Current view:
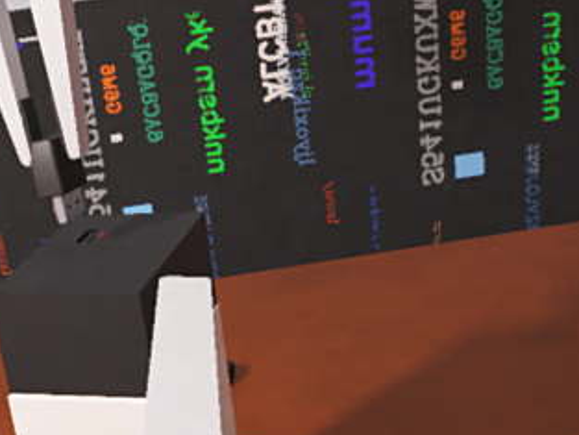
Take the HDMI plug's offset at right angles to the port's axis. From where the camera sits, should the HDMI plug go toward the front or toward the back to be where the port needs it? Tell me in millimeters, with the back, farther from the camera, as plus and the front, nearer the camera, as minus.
+9.7 mm
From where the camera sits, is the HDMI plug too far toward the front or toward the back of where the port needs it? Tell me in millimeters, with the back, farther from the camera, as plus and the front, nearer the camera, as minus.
-9.7 mm
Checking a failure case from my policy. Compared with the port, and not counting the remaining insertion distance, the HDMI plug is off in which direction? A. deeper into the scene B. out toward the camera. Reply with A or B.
B
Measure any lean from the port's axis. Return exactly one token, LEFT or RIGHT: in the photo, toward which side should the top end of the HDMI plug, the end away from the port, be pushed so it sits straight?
RIGHT
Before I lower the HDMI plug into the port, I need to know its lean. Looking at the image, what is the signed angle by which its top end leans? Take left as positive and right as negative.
3.4°
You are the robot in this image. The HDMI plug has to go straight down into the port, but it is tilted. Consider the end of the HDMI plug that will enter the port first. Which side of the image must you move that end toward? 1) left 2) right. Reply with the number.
1
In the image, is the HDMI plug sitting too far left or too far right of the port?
Left
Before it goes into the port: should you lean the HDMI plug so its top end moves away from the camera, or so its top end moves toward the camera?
toward
